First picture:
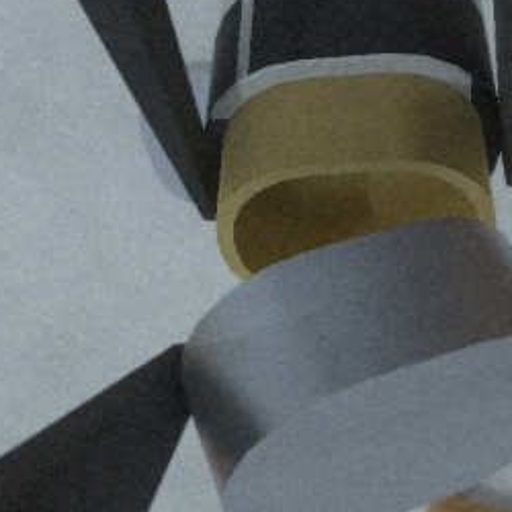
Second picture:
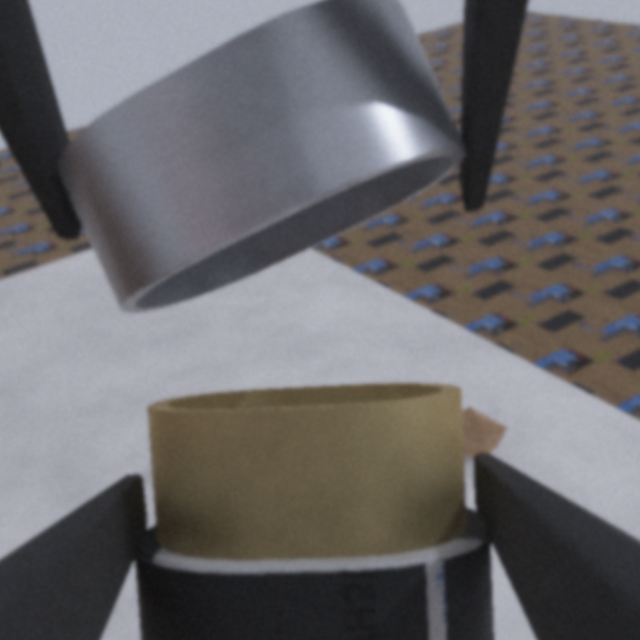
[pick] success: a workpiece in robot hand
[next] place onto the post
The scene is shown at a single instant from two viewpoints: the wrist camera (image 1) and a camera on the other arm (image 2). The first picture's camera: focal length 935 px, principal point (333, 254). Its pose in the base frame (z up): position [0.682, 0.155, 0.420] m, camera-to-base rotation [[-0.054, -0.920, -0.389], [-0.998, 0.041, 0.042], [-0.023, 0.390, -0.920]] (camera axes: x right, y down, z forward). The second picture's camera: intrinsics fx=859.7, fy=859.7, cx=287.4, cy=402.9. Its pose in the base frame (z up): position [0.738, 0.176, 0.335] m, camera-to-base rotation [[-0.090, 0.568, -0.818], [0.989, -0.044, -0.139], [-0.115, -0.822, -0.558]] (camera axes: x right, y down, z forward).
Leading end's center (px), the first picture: (353, 328)
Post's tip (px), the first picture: (356, 238)
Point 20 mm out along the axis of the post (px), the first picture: (358, 324)
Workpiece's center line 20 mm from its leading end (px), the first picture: (400, 426)
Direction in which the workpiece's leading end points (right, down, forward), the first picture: [-0.36, -0.72, 0.59]
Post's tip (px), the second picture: (304, 395)
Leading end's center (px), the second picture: (293, 237)
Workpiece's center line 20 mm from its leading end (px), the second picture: (243, 123)
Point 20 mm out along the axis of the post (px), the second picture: (297, 280)
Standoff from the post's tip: 26.4 mm
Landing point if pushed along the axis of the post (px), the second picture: (302, 399)
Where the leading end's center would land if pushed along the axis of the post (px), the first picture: (350, 211)

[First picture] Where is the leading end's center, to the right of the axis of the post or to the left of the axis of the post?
Left

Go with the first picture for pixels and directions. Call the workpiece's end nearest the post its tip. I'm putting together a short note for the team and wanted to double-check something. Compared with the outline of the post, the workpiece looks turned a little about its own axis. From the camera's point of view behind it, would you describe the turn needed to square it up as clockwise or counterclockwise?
Counterclockwise

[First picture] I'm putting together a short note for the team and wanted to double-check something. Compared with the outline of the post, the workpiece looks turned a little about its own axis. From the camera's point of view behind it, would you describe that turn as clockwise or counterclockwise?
Clockwise

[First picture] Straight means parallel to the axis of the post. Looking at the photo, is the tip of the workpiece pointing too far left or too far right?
It's pointing too far left.

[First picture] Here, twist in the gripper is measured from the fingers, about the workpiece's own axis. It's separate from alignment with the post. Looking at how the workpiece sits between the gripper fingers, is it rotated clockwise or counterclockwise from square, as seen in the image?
Clockwise

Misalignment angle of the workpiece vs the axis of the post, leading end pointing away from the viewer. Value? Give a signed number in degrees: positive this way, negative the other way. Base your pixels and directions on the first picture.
1

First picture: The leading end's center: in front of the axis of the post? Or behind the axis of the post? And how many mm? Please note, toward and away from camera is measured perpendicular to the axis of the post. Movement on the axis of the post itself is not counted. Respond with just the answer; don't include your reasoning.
In front, 8.2 mm

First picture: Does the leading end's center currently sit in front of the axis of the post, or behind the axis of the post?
In front

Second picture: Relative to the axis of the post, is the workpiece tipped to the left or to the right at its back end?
Left

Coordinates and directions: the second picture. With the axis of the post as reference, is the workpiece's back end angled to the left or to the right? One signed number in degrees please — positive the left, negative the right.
21
